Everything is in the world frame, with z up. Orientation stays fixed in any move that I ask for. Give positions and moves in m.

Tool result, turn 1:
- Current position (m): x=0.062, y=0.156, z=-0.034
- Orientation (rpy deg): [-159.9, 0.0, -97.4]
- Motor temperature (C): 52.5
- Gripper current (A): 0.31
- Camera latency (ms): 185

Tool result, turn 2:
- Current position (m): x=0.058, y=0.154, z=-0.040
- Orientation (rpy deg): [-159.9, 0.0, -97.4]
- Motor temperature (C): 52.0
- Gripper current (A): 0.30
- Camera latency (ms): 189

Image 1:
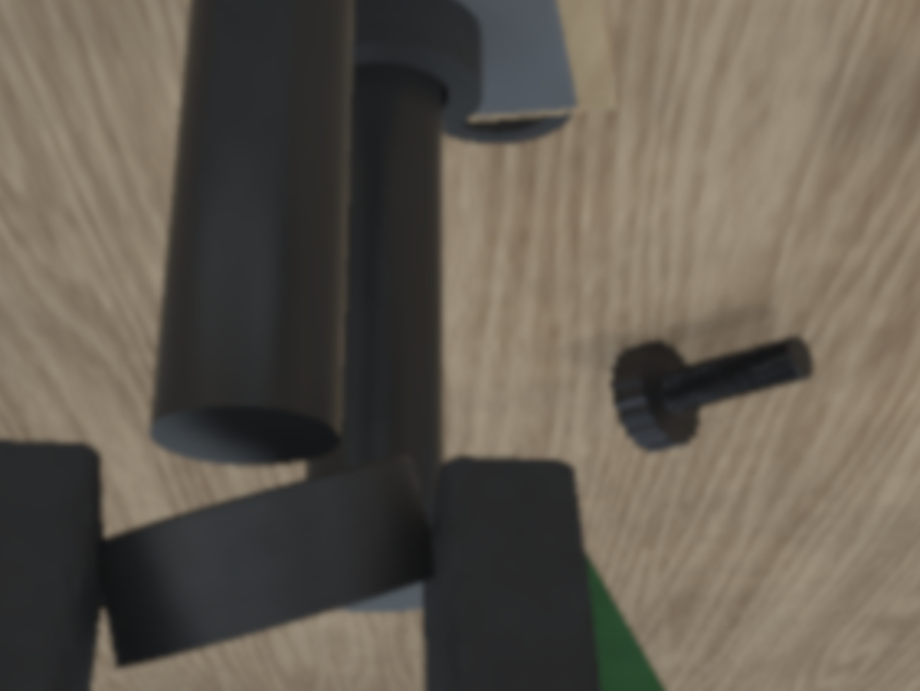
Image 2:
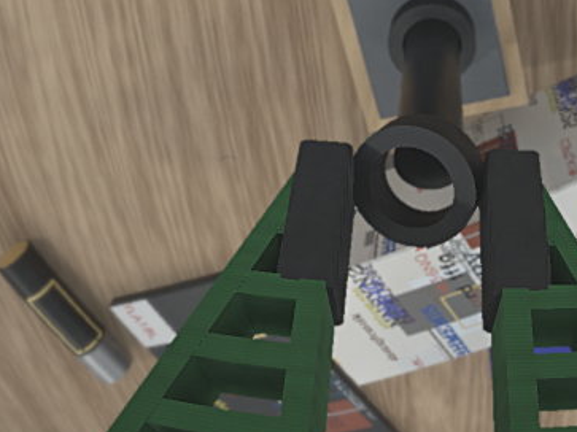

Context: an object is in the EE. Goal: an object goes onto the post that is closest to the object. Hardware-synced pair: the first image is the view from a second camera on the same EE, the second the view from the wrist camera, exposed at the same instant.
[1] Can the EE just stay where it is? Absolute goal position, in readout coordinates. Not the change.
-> x=0.058, y=0.154, z=-0.040
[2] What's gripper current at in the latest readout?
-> 0.30 A
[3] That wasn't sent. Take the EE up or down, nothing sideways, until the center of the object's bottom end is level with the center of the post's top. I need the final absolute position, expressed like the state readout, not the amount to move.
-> x=0.058, y=0.154, z=-0.044
